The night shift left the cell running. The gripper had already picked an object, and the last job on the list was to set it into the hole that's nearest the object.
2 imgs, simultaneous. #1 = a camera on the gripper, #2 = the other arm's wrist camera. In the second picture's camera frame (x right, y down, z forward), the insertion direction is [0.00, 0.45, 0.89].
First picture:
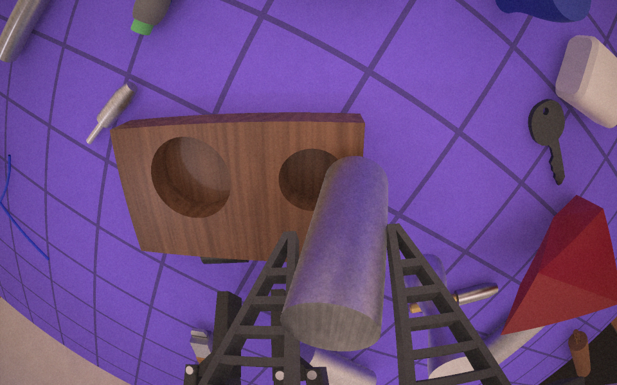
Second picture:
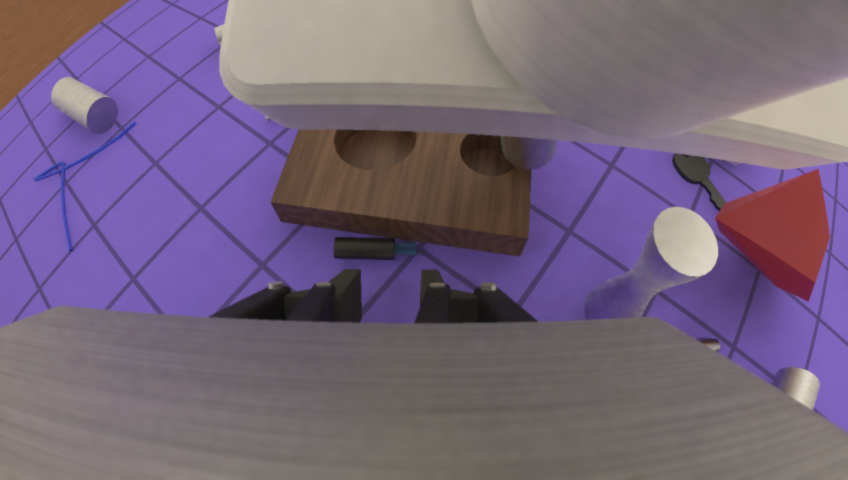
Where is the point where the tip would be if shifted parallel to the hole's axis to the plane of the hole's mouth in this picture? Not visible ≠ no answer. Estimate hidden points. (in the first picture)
(354, 177)

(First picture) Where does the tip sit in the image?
(356, 183)

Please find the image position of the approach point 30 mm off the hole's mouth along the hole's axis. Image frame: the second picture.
(498, 105)

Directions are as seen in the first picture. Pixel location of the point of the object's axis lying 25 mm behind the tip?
(348, 229)

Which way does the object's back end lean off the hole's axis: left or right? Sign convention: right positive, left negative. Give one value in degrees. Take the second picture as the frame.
-8

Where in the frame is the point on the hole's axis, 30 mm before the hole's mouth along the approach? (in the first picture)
(308, 220)

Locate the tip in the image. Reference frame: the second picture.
(528, 145)

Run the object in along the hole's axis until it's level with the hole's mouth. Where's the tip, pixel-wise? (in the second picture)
(526, 153)

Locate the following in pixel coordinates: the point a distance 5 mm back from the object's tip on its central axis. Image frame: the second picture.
(529, 139)

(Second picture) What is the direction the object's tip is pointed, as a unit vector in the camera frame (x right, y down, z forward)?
[0.18, 0.30, 0.94]

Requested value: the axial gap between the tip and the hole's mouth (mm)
6.0 mm

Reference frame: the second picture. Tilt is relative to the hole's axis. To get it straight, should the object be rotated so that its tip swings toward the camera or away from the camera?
Toward the camera

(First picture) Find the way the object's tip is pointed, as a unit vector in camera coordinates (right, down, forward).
[0.21, -0.60, 0.77]

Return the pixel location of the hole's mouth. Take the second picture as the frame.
(489, 151)

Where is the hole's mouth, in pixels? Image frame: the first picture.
(312, 181)
